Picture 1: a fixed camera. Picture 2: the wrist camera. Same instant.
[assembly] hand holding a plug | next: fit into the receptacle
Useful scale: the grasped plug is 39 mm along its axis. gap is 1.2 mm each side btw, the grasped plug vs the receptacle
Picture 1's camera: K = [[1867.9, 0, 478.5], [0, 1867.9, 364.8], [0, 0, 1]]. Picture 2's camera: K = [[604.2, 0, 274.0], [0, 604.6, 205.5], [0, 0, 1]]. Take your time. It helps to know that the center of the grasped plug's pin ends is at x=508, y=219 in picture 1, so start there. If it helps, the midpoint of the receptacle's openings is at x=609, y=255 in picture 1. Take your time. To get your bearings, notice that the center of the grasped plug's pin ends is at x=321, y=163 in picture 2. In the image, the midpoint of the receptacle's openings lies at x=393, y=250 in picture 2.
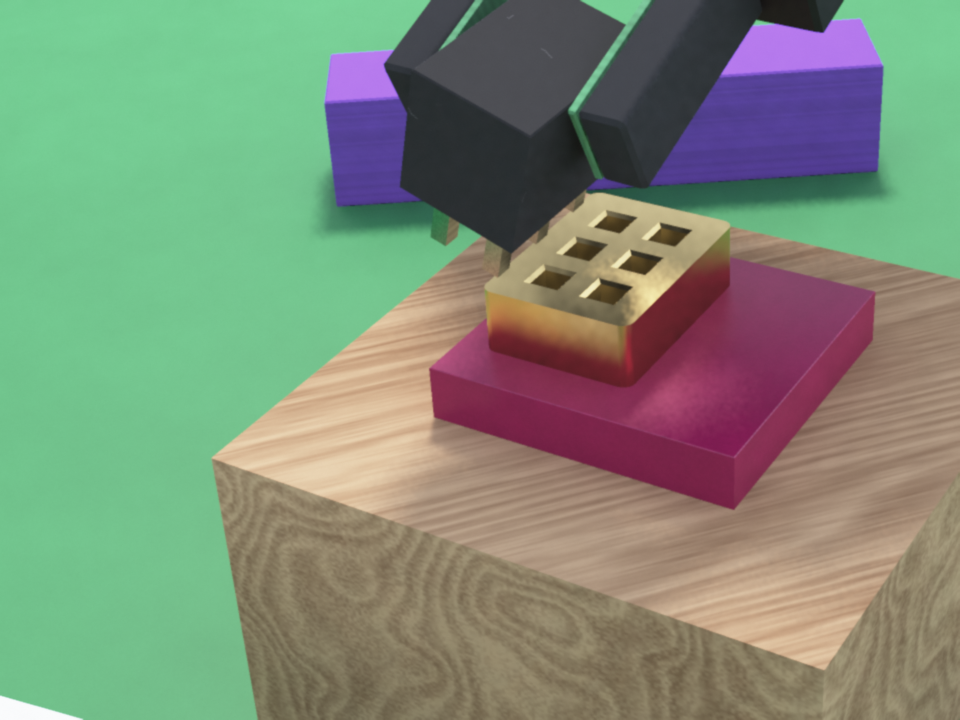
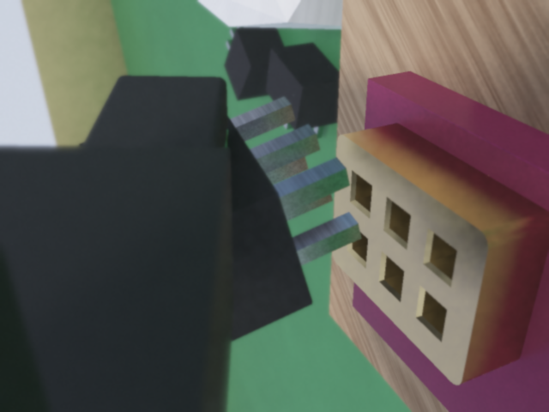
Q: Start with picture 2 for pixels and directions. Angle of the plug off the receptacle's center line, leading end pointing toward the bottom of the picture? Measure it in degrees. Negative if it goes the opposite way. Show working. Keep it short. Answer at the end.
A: Leading end at x=321, y=163
10 mm back along its center line: x=270, y=185
If it were straight, that would be at x=271, y=175
The difference has a component of 8.8 px toward the bottom of the picture
At about 5.61 px/mm, that's 8.8 / 5.61 = 1.6 mm
Its rear end leans asin(1.6 / 10) = 9° that way, so its leading end points toward the top of the picture
Final answer: -9
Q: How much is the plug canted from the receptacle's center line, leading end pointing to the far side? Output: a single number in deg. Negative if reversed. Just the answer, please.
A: -15
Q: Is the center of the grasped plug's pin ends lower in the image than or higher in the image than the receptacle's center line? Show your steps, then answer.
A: Leading end at x=321, y=163, receptacle at x=393, y=250
Gap along the axis ≈ 9.7 mm
Pushed straight in, it lands at x=366, y=153
Its miss has a component of 101.1 px toward the top of the picture
Scale that way ≈ 5.36 px/mm
Offset = 101.1 / 5.36 = 18.9 mm
Final answer: higher
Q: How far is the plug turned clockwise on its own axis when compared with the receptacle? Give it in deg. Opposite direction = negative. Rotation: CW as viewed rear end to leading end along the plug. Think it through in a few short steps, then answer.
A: Across its leading end, its midline runs from x=312, y=128 to x=328, y=195
Matched to the receptacle, that would run from x=311, y=127 to x=330, y=197
So it's rolled about 4° clockwise
Final answer: +4
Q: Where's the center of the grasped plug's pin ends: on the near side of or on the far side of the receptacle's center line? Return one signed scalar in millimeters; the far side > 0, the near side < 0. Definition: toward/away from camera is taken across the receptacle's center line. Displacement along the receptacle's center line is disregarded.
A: +0.4
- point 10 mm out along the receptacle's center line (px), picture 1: x=608, y=209
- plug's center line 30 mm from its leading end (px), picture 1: x=528, y=94
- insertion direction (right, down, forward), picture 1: [0.07, 0.84, 0.54]
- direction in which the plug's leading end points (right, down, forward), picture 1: [-0.11, 0.68, 0.73]
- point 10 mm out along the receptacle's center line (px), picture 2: x=347, y=264
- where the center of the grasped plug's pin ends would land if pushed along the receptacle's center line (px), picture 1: x=511, y=264
